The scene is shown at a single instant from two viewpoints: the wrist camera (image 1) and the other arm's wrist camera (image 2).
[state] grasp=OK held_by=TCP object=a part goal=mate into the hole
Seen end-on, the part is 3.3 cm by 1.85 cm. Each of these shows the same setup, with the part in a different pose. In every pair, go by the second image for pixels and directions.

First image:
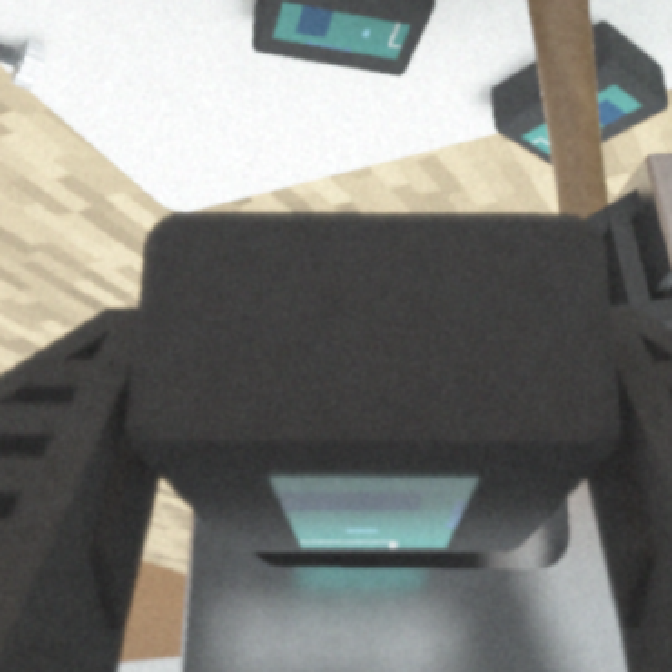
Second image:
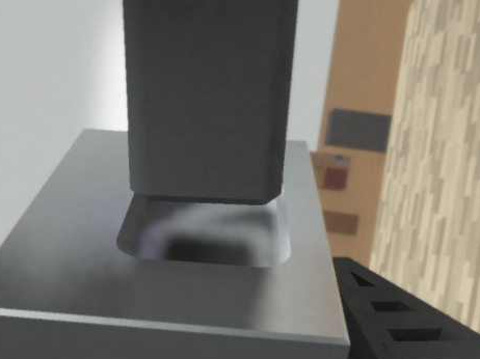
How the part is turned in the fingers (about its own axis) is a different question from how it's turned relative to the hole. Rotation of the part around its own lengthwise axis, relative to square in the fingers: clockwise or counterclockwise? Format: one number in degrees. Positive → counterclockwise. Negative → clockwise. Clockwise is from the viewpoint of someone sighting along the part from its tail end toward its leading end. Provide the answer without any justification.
0

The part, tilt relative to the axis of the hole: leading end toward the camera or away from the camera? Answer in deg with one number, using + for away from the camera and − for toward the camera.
-3

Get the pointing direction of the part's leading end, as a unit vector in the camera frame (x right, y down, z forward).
[0.00, 0.88, 0.48]

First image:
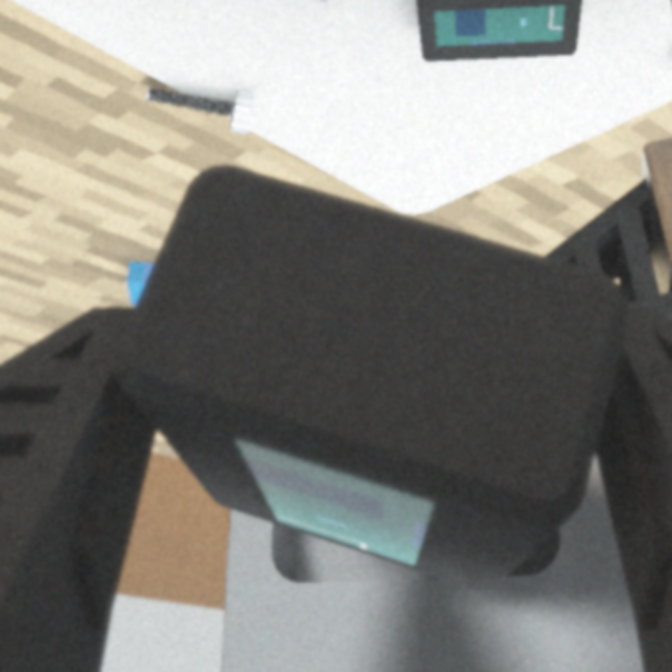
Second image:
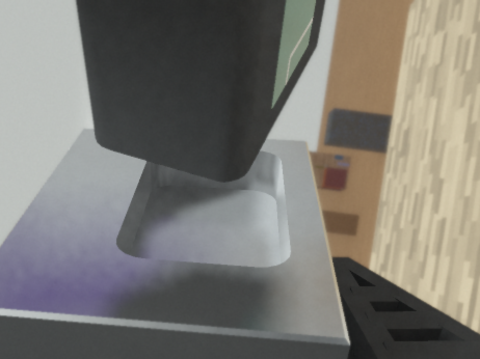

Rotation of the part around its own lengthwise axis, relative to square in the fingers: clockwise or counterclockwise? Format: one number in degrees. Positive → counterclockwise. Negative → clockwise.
-18

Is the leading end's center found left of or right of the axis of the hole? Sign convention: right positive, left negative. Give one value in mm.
0.0

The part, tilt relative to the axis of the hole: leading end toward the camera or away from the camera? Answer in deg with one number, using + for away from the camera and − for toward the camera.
18

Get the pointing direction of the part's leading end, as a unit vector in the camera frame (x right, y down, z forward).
[0.01, 0.65, 0.76]

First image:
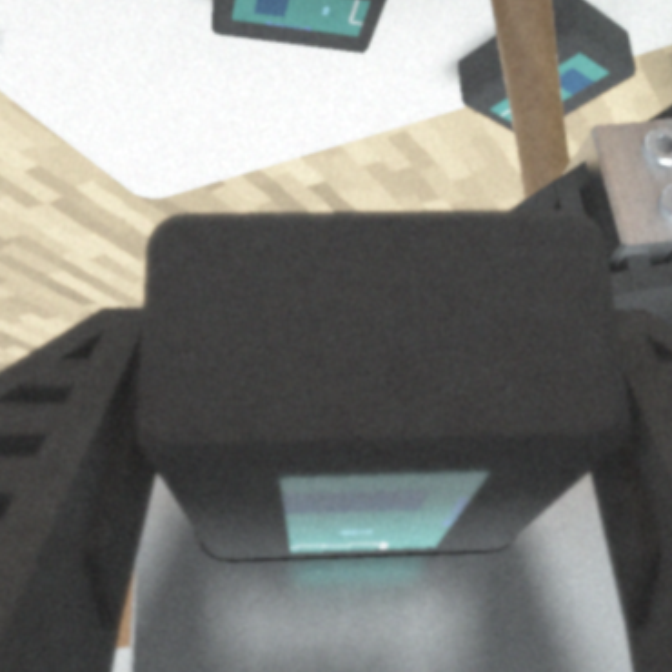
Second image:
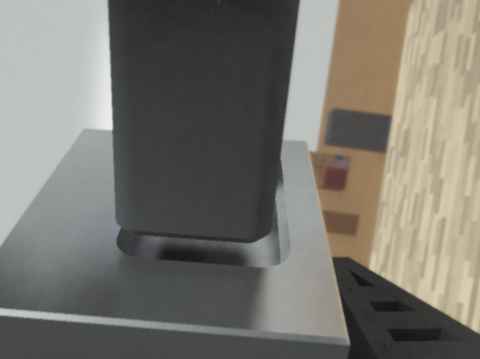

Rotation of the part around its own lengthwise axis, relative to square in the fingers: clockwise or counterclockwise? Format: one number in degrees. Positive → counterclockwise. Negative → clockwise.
2

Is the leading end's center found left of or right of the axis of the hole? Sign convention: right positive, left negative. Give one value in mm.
-1.3

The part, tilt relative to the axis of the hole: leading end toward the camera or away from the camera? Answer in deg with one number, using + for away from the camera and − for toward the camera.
0

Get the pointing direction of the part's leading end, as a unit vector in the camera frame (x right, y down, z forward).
[-0.02, 0.84, 0.54]

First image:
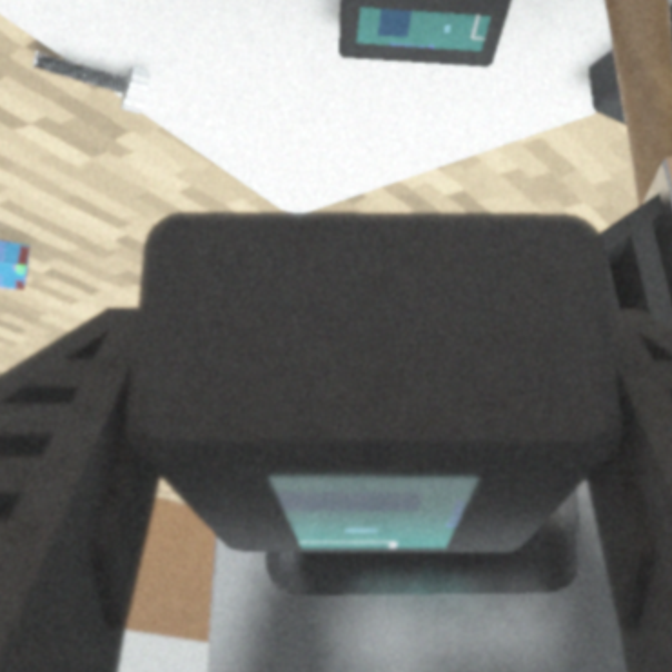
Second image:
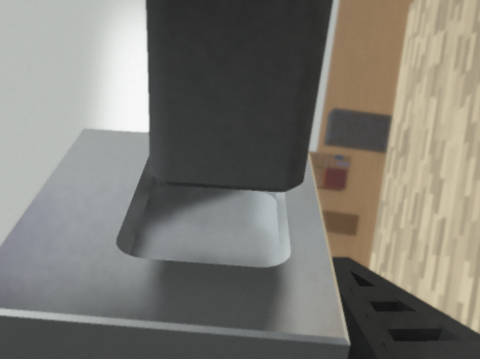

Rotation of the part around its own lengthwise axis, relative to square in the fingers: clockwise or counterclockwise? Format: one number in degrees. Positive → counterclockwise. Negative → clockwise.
0

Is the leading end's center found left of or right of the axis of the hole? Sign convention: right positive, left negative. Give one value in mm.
2.3

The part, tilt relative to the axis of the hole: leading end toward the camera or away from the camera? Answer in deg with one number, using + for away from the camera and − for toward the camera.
7

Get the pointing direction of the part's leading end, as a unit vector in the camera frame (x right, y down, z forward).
[0.00, 0.78, 0.63]
